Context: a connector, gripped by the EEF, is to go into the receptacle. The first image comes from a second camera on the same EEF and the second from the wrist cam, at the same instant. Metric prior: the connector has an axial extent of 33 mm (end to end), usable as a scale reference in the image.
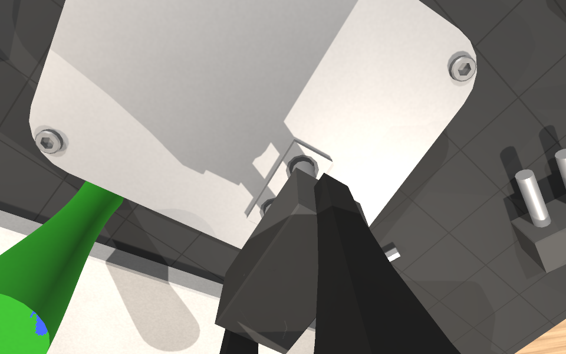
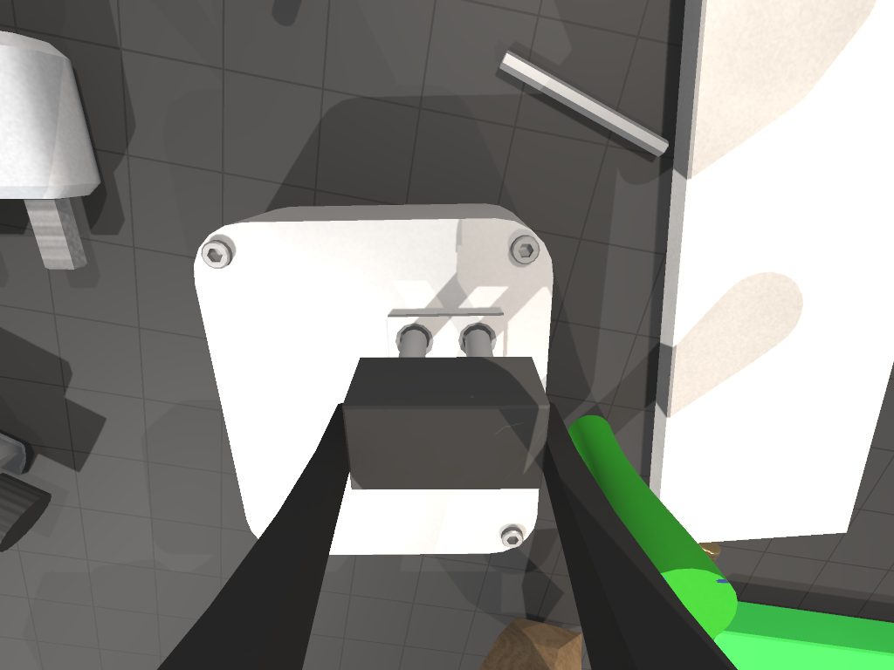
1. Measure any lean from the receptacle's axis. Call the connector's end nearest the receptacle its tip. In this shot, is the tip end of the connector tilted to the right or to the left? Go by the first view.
It's tilted to the right.
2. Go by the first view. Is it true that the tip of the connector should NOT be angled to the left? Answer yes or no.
no
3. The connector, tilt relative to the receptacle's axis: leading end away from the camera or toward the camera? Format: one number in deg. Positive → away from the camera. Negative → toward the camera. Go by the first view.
1
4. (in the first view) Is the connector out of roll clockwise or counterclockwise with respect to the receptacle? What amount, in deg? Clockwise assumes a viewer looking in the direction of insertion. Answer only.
Clockwise, 1°
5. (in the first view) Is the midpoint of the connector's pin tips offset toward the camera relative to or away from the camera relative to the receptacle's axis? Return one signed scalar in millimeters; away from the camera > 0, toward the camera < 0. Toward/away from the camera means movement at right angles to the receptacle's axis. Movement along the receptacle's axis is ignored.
0.0
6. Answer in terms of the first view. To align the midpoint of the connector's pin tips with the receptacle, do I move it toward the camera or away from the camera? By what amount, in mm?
0.0 mm
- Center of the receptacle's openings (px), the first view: (288, 191)
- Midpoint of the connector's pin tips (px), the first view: (288, 192)
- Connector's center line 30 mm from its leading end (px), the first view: (290, 276)
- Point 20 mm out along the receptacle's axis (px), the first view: (294, 241)
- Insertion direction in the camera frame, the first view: [-0.05, -0.43, 0.90]
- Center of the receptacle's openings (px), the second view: (446, 340)
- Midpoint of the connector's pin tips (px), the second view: (446, 341)
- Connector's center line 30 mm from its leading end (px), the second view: (446, 438)
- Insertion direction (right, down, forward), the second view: [0.00, -0.36, 0.93]
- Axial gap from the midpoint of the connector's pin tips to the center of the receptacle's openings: 0.3 mm
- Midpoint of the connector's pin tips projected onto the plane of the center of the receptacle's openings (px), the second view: (446, 340)
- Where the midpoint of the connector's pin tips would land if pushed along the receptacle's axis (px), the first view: (288, 191)
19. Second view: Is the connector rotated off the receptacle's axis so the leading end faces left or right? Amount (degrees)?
0°
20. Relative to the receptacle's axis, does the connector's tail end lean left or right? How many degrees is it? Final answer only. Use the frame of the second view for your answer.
0°
